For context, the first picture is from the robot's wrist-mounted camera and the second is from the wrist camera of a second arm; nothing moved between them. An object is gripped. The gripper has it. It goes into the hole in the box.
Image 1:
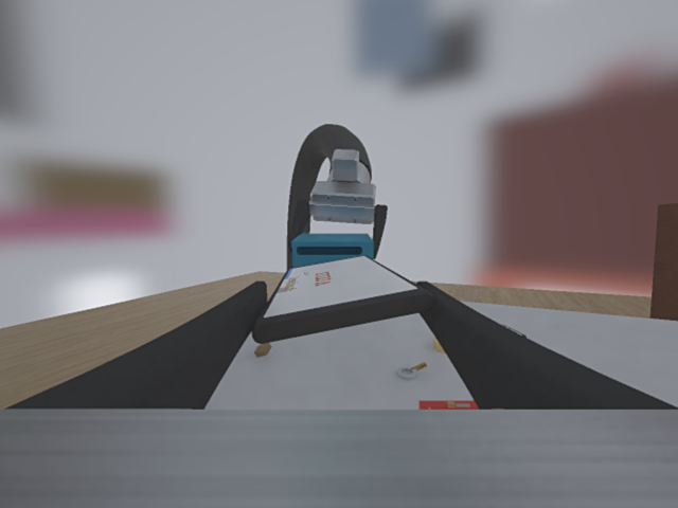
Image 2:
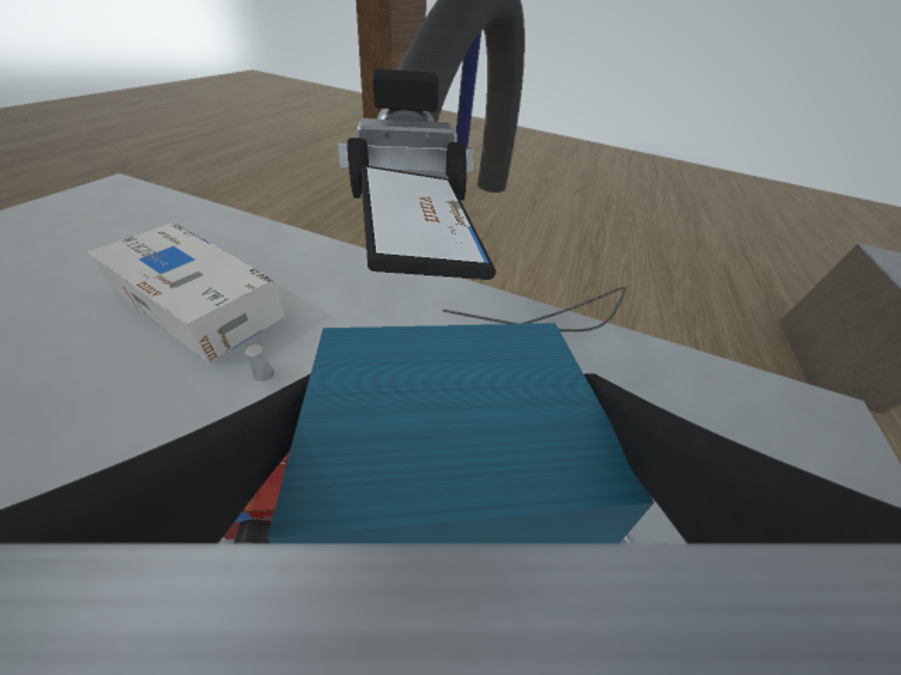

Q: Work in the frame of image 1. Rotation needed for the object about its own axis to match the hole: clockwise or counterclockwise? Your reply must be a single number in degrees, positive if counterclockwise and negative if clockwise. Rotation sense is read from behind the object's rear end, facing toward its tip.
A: -9
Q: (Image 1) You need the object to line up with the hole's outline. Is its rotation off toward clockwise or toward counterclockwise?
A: It's off toward counterclockwise.
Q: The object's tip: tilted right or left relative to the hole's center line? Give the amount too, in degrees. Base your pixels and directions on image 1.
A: Left, 6 degrees
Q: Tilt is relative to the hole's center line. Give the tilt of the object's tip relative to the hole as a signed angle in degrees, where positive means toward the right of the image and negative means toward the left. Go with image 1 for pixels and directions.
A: -6°
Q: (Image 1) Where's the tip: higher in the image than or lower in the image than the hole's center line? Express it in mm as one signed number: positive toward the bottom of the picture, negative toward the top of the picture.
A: 2
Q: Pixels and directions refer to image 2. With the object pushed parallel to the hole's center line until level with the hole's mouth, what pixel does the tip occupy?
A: [447, 348]
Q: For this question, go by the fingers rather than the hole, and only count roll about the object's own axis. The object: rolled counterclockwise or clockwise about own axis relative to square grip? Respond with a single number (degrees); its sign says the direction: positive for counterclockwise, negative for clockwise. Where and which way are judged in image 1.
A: 9
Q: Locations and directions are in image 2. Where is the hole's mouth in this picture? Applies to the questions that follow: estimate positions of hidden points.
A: [452, 344]
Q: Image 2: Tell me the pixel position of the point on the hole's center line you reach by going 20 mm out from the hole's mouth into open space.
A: [447, 312]
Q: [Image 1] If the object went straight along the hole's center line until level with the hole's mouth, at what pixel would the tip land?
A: [330, 252]
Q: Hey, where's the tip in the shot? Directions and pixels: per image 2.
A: [435, 270]
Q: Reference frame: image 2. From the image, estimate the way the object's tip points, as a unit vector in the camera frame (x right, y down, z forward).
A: [0.21, 0.69, -0.69]
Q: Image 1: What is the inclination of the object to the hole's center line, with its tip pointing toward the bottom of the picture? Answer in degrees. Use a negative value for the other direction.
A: 5
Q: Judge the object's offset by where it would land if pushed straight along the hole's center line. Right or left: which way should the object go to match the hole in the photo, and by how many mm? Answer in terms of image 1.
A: Left, 2 mm
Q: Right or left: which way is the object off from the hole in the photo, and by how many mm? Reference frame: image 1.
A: Right, 2 mm
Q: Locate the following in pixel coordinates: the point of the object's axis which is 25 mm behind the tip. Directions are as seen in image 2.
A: [427, 244]
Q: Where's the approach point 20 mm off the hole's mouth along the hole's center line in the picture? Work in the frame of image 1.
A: [328, 254]
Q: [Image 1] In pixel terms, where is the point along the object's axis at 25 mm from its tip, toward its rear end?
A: [329, 272]
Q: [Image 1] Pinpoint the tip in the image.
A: [328, 266]
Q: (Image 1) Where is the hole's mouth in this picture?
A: [329, 250]
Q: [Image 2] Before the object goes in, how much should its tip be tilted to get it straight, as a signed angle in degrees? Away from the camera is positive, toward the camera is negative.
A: -6°
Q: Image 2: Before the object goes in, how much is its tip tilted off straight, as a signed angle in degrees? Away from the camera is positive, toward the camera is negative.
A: +6°
